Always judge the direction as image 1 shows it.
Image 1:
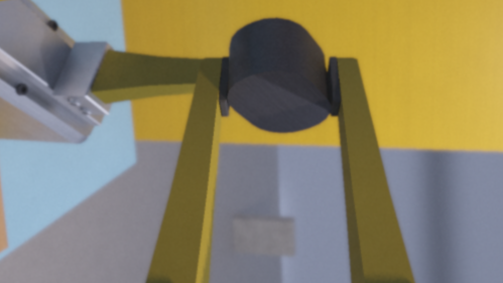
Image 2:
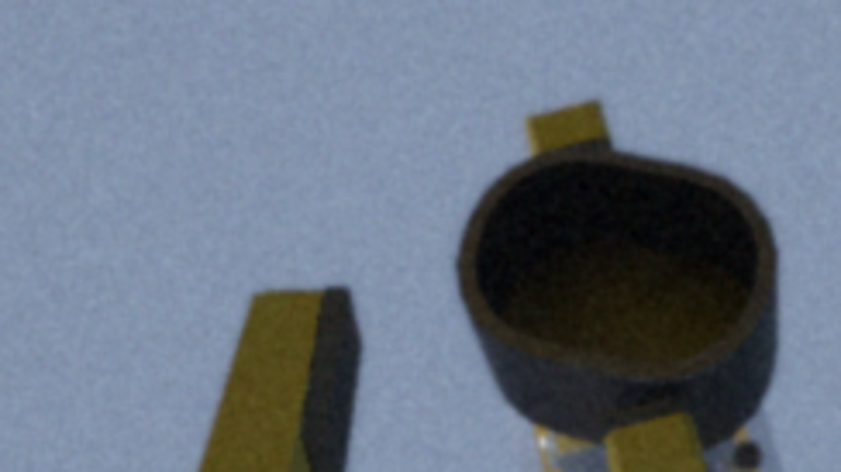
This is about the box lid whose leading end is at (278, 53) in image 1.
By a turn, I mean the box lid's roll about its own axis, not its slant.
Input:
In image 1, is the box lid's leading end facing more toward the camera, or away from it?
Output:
away
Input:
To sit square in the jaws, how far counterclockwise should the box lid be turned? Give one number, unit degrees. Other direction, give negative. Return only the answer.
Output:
-30
